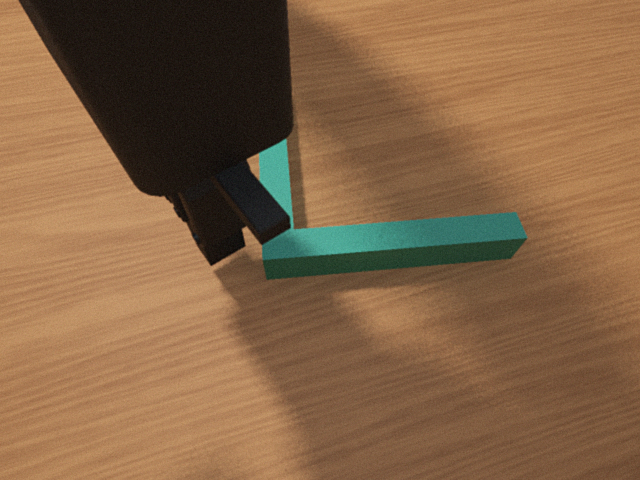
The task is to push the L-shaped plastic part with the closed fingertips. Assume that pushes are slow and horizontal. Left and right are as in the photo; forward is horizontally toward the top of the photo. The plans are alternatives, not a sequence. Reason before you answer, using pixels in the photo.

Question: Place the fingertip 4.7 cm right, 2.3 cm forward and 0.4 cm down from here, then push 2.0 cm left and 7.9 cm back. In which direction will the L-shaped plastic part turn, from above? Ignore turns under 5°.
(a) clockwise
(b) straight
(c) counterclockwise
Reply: Center of mass: (327, 194)
Path: (318, 212) to (269, 365)
Looking along the push, its line passes 0.2 cm right of the center of mass.
That leaves almost no lever to turn it.
Answer: b

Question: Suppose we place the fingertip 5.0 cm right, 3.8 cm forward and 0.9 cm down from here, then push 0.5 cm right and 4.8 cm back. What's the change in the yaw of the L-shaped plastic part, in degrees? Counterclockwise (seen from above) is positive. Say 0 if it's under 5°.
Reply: Center of mass: (327, 194)
Path: (323, 196) to (334, 274)
Looking along the push, its line passes 0.2 cm right of the center of mass.
That leaves almost no lever to turn it.
Answer: 0

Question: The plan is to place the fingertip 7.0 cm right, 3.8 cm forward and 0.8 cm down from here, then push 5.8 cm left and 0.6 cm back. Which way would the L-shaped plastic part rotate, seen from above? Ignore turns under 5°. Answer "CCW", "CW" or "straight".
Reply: Center of mass: (327, 194)
Path: (359, 195) to (252, 203)
Looking along the push, its line passes 0.1 cm right of the center of mass.
That leaves almost no lever to turn it.
Answer: straight
